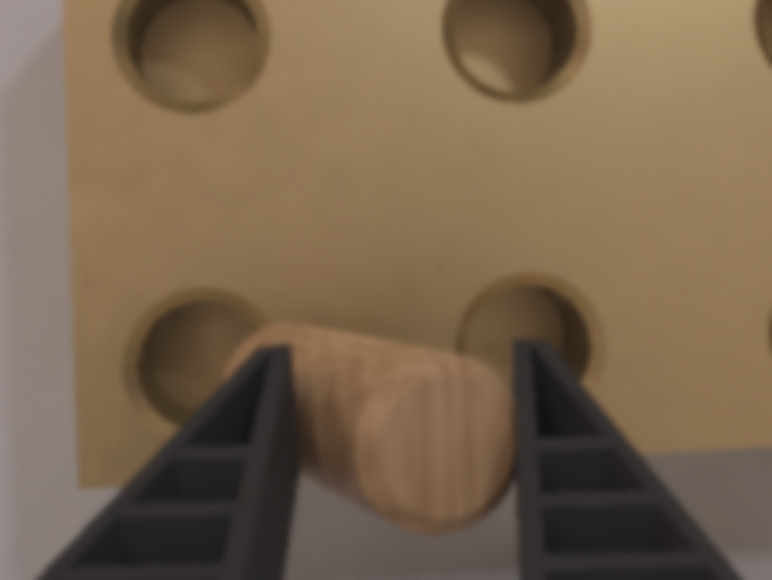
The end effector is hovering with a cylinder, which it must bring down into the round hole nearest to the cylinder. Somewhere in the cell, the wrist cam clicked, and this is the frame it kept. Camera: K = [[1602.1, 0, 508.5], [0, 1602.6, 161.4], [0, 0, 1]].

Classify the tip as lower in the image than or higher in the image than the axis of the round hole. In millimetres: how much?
Lower, 2 mm
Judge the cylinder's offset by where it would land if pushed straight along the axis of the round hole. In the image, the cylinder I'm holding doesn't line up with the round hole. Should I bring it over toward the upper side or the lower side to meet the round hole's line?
upper
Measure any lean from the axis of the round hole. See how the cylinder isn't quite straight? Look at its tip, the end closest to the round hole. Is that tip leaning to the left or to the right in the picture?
Left
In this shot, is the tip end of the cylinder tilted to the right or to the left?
It's tilted to the left.
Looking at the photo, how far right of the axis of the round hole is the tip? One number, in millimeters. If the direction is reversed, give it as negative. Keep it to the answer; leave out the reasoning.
+12
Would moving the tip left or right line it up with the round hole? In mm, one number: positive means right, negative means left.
-12
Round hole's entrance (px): (203, 366)
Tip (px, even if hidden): (285, 389)
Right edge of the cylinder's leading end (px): (336, 387)
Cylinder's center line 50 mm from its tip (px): (407, 432)
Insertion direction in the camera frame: [-0.14, 0.04, 0.99]
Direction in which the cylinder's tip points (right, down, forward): [-0.39, 0.04, 0.92]
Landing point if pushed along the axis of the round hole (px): (285, 382)
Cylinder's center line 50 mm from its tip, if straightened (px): (284, 435)
